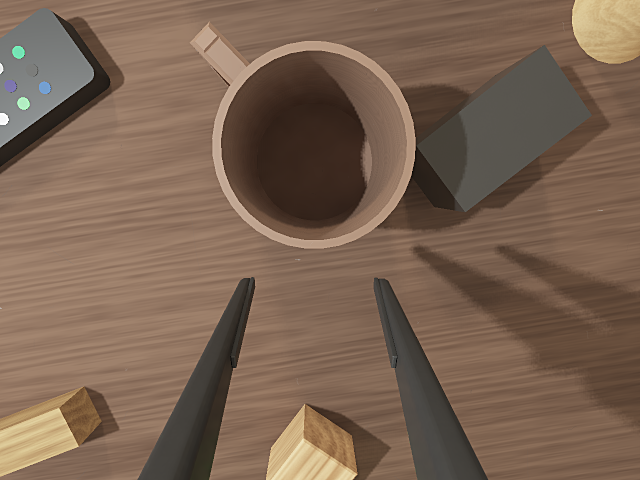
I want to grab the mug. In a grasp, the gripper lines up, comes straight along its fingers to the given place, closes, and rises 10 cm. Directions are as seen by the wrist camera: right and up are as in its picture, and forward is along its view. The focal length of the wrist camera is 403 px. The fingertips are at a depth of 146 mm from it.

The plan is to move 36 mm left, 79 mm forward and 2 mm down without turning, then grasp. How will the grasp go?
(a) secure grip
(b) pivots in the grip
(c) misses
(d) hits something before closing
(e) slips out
c

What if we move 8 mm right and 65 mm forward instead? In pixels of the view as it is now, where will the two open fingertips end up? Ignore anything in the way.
[290, 268] and [372, 268]

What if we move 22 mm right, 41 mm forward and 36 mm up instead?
[316, 194] and [408, 195]
